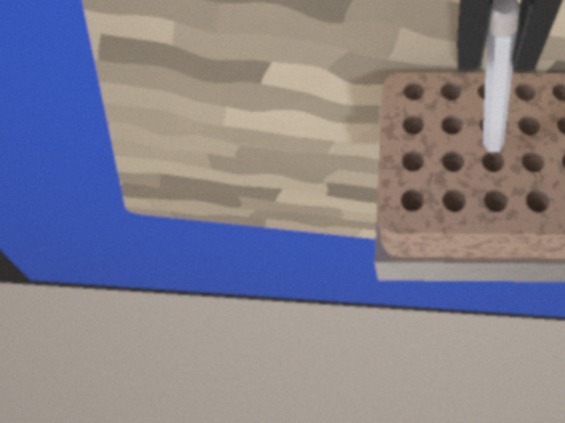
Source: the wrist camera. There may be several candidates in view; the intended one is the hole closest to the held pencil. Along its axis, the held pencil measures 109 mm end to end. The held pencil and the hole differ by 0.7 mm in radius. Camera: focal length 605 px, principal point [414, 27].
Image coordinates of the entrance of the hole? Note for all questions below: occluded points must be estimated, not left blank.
[493, 161]
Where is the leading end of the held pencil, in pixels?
[492, 154]
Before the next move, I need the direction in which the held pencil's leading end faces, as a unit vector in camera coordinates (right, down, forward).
[0.08, 0.54, 0.84]
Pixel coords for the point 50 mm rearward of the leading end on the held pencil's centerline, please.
[496, 101]
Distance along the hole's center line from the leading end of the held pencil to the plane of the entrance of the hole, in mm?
5.5 mm
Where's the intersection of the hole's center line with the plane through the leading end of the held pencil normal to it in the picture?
[494, 156]
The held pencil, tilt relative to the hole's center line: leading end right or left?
right
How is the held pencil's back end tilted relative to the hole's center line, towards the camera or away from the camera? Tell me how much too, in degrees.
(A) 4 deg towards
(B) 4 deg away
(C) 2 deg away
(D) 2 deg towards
A
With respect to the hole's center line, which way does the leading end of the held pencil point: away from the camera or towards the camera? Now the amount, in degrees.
away, 4 deg
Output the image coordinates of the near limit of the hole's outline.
[490, 171]
